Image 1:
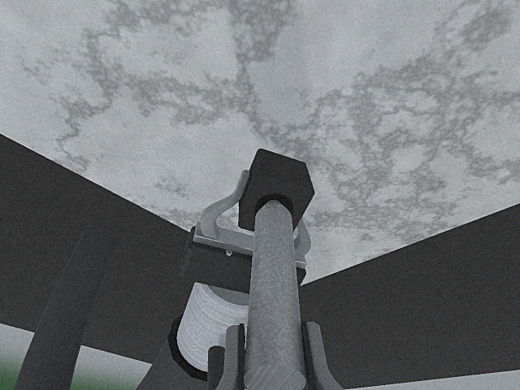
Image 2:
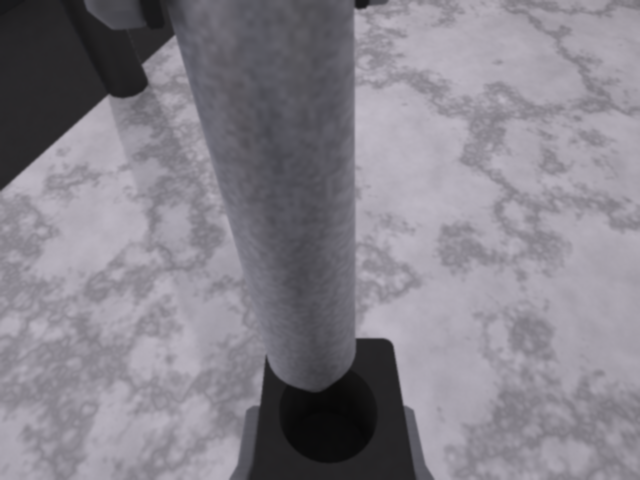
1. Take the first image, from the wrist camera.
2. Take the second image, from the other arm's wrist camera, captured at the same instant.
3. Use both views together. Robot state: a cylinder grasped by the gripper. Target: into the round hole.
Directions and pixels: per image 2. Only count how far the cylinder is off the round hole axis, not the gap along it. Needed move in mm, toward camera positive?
6.5 mm
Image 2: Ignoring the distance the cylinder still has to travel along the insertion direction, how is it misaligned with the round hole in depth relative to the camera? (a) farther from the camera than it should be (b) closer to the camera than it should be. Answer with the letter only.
a
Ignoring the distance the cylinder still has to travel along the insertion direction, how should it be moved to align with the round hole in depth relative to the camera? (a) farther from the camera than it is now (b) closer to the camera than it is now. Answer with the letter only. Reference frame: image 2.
b
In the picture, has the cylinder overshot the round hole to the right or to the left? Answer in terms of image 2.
It has overshot to the left.
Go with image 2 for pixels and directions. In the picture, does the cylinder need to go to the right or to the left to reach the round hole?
It needs to go to the right.
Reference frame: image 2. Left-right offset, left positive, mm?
3.6 mm
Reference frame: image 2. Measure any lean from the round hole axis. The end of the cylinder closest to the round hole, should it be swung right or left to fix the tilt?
It should be swung left.
